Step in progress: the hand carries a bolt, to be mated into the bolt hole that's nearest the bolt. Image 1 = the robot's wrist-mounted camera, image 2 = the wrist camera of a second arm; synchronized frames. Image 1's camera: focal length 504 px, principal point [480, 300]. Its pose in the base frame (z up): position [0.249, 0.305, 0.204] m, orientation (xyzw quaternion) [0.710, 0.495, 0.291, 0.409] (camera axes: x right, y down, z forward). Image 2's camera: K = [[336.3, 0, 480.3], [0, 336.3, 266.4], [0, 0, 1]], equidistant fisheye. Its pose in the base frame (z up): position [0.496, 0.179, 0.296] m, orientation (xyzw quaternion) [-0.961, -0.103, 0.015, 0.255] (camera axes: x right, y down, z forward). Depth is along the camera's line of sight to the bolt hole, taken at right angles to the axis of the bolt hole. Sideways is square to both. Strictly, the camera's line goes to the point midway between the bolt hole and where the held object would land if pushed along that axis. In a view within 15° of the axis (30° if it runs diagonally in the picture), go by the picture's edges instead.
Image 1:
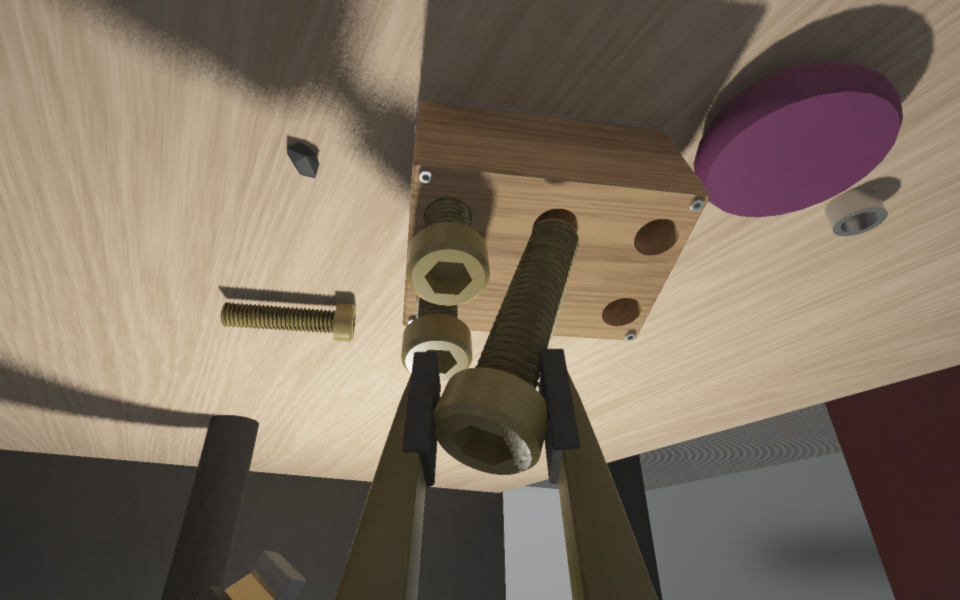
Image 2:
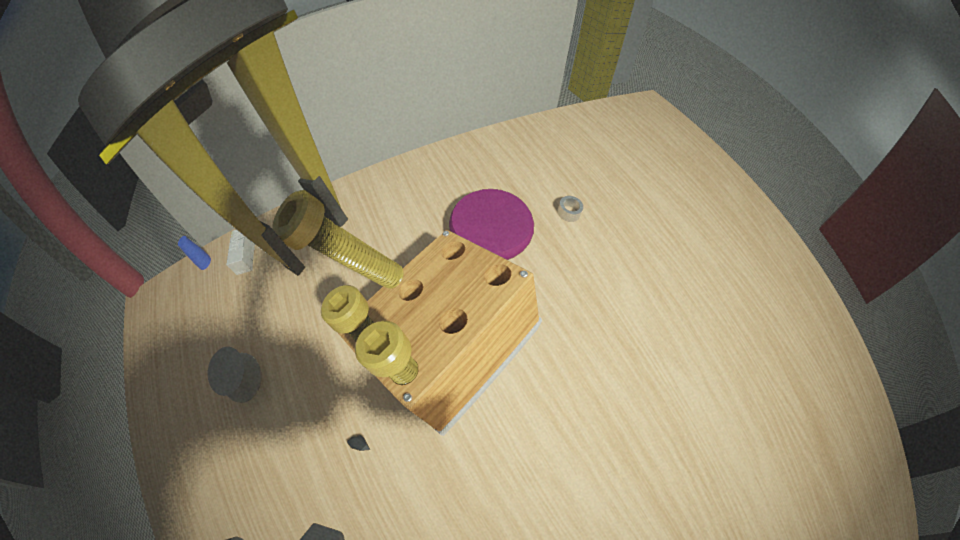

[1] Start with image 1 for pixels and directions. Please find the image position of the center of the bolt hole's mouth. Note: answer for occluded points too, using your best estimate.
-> [555, 228]

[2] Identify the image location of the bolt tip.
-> [555, 238]

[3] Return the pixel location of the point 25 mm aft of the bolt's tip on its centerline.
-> [542, 275]

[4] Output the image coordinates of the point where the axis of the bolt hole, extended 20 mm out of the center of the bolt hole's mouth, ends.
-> [563, 256]

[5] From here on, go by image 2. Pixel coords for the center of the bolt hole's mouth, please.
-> [410, 289]

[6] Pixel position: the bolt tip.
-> [393, 276]

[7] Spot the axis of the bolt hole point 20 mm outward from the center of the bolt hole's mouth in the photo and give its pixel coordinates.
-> [400, 273]

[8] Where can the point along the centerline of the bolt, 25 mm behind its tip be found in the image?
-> [371, 264]

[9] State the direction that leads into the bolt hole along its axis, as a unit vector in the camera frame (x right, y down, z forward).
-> [0.20, 0.64, 0.74]

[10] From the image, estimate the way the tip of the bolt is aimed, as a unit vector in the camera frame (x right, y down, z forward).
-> [0.39, 0.36, 0.85]

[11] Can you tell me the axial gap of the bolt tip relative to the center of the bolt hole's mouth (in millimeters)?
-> 16.8

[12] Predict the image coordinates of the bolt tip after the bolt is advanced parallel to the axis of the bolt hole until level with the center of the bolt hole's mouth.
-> [401, 290]

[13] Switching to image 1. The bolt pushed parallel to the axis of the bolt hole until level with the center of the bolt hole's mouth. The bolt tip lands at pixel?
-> [548, 215]

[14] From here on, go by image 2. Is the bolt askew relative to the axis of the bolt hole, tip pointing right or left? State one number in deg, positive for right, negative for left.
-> 19

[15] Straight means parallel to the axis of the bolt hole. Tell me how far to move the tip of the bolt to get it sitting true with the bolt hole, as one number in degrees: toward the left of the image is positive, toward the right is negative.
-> 19°

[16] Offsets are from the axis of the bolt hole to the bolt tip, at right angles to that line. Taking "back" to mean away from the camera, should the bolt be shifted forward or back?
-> forward

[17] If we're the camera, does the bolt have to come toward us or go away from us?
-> toward us

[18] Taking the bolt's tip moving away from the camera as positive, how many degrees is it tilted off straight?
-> 8°

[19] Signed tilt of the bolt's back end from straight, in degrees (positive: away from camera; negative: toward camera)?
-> -8°
